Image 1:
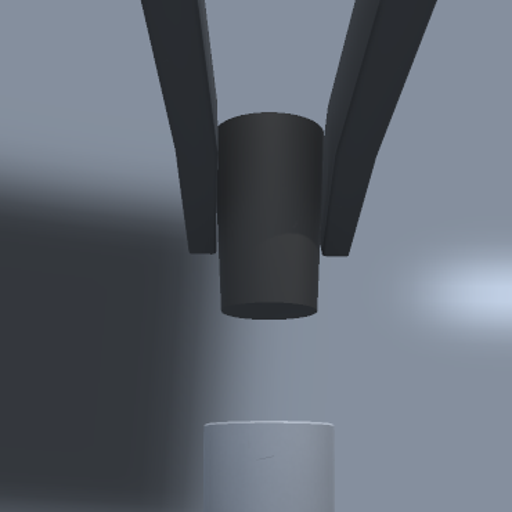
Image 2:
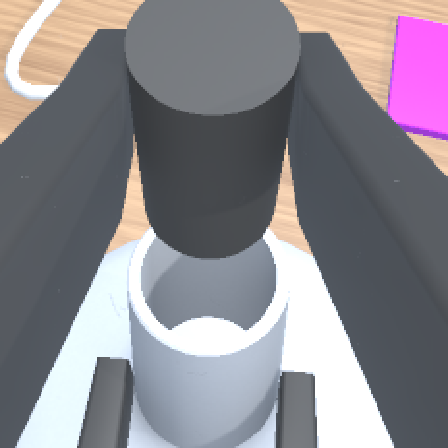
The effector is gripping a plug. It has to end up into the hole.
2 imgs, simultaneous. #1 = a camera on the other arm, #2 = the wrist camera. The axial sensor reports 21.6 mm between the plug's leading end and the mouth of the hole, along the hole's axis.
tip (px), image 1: (269, 311)
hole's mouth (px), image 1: (269, 424)
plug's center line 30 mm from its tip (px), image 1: (269, 157)
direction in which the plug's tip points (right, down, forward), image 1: [0.00, 1.00, -0.06]
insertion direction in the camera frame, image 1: [0.00, 1.00, -0.06]
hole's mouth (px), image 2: (208, 274)
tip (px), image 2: (210, 198)
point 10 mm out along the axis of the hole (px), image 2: (209, 240)
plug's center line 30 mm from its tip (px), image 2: (212, 64)
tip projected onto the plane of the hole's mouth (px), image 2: (208, 275)
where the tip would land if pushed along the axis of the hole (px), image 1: (269, 424)
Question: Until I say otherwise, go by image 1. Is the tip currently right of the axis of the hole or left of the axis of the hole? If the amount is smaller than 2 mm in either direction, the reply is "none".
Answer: none
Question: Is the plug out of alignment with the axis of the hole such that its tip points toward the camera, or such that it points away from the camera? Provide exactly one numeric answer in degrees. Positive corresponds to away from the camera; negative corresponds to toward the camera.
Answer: 0.1
